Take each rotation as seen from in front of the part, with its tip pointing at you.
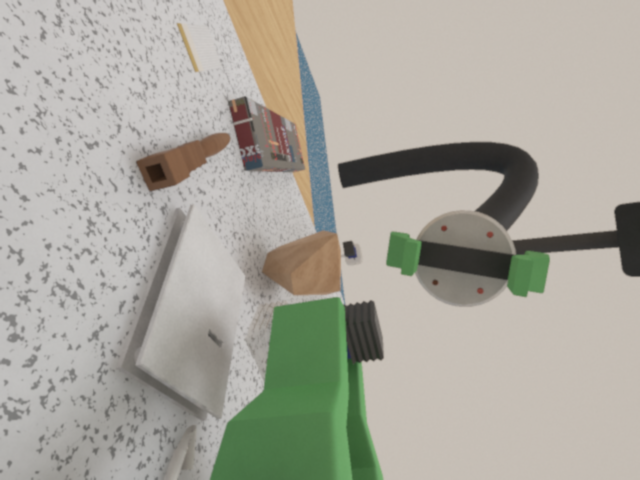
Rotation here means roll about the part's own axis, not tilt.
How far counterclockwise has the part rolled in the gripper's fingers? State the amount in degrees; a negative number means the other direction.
24
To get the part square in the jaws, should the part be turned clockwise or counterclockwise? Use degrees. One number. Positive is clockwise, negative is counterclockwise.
24
